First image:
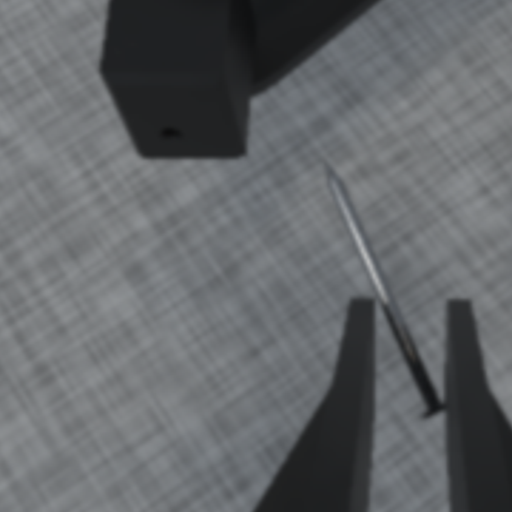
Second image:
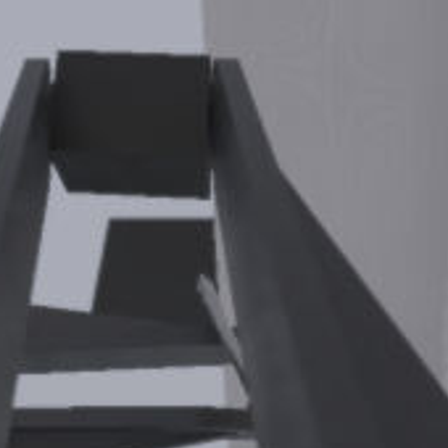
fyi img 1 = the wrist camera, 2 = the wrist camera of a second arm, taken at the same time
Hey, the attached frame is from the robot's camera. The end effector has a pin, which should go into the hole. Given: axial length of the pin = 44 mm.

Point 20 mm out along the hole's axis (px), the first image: (158, 253)
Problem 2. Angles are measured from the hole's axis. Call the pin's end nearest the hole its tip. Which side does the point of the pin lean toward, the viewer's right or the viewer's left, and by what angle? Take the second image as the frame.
The viewer's left, 9°
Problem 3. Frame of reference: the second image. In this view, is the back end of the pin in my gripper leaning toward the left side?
No
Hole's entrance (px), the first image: (171, 134)
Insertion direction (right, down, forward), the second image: [-0.09, -0.47, -0.88]
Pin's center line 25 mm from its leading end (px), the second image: (236, 356)
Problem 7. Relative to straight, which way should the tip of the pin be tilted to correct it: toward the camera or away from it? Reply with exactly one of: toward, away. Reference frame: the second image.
toward
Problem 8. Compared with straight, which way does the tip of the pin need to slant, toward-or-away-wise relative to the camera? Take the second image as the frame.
Toward the camera
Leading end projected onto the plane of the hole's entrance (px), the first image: (325, 160)
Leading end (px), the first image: (325, 161)
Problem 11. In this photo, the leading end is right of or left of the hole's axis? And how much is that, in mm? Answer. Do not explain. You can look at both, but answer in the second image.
Right, 3.2 mm
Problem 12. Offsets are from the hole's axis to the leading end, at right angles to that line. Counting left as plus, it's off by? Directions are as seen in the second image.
-3.2 mm
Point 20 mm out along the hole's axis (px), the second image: (165, 177)
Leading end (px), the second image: (200, 274)
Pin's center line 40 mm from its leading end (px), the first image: (427, 391)
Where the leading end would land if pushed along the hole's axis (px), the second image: (200, 274)
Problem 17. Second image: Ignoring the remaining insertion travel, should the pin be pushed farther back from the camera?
Yes.
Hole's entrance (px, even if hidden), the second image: (159, 145)
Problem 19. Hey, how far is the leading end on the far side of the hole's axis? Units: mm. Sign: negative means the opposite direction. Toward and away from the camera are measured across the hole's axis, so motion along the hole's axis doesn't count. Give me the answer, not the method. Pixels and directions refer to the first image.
5.2
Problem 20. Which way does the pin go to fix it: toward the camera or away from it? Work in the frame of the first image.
Toward the camera, 5.2 mm.
